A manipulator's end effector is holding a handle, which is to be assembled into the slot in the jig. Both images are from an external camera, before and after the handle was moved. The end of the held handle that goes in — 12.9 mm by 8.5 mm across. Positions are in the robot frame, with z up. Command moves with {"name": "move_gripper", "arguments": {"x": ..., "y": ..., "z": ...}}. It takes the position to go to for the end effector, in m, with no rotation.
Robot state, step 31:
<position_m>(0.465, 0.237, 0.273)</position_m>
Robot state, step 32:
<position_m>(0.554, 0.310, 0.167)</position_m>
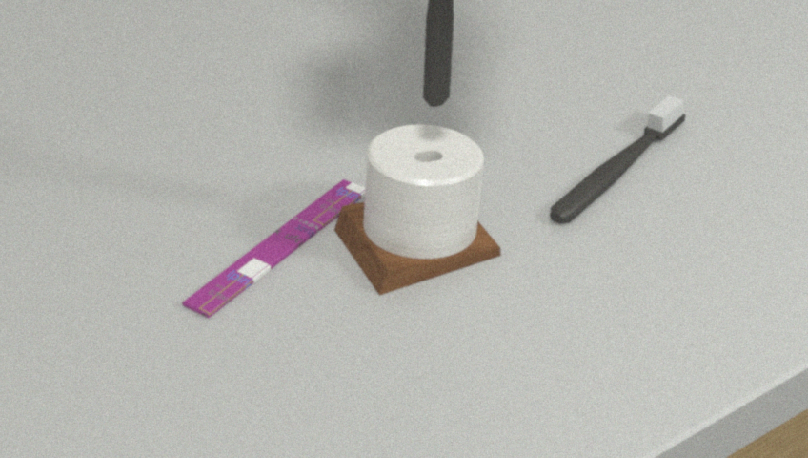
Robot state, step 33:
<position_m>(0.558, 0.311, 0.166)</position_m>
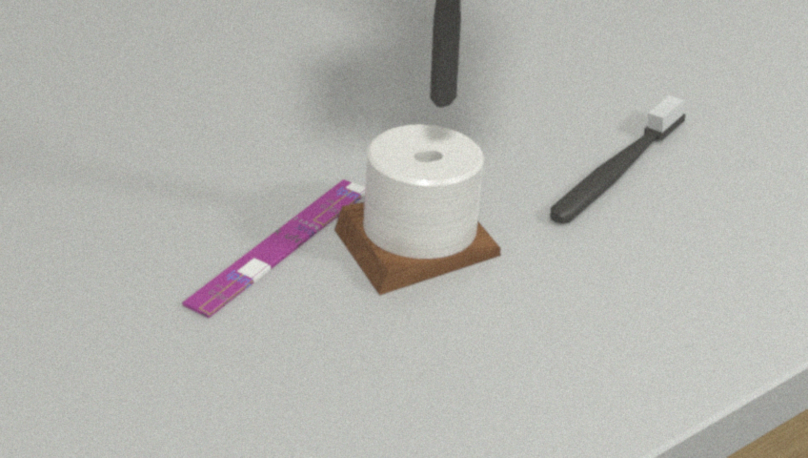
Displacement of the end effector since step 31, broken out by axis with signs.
(0.093, 0.074, -0.107)
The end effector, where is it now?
(0.558, 0.311, 0.166)
